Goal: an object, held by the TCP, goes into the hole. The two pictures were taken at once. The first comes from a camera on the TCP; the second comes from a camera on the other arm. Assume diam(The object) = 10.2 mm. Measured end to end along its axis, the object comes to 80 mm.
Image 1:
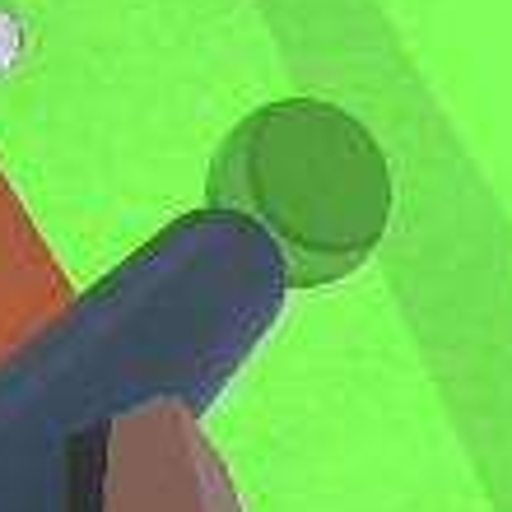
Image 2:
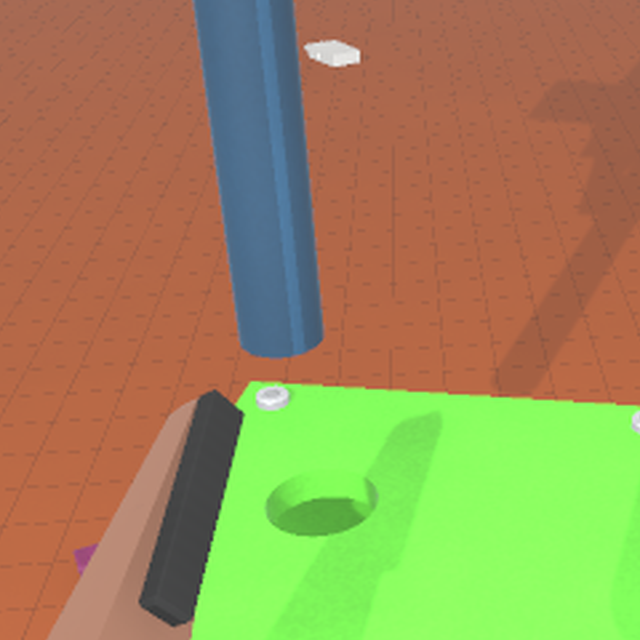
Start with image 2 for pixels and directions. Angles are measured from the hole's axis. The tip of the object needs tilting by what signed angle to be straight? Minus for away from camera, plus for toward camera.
+2°
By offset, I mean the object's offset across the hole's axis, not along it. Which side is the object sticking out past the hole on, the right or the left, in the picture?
left
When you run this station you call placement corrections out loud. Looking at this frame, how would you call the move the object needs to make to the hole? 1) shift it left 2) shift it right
2
